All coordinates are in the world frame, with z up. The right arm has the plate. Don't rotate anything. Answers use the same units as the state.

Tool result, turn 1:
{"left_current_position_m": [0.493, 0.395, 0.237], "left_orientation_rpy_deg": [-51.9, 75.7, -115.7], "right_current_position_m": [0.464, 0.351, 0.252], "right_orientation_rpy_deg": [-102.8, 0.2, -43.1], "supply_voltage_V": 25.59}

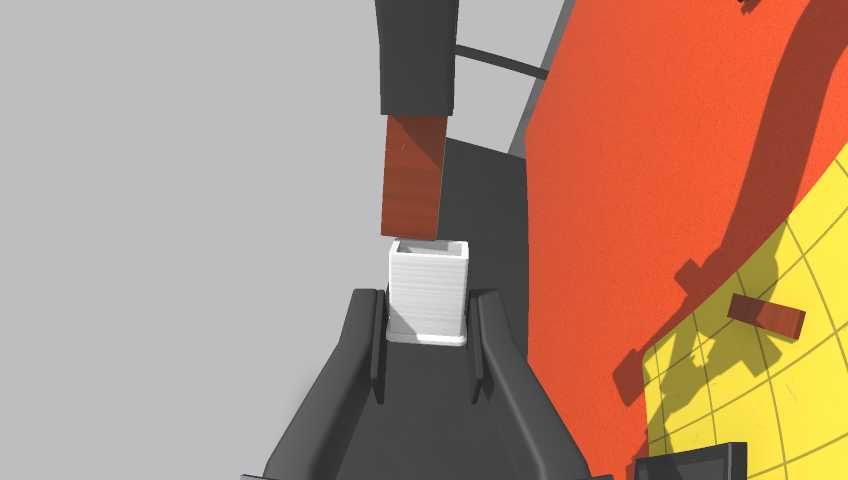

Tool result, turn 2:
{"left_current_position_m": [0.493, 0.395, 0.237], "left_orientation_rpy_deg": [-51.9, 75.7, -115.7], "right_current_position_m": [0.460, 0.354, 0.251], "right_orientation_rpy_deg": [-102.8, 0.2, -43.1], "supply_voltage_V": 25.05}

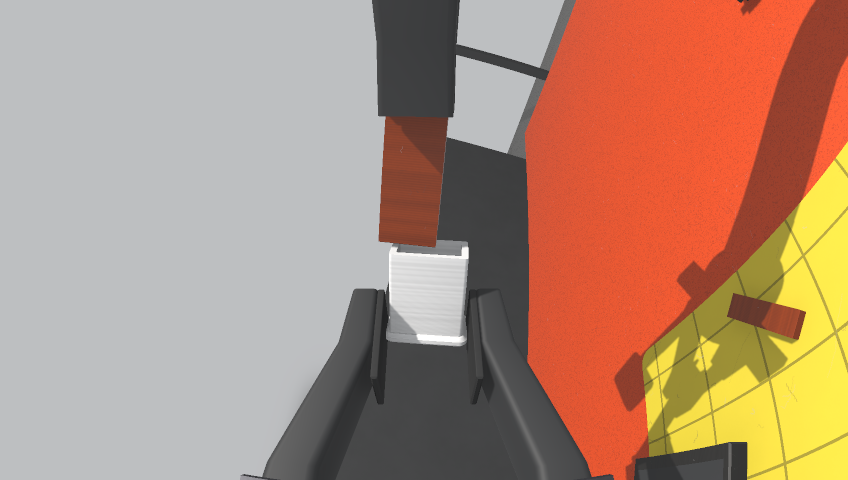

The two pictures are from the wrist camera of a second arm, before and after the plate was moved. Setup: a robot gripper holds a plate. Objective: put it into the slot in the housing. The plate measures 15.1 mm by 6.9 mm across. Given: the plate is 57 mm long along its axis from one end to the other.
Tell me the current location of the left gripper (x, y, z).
[0.493, 0.395, 0.237]
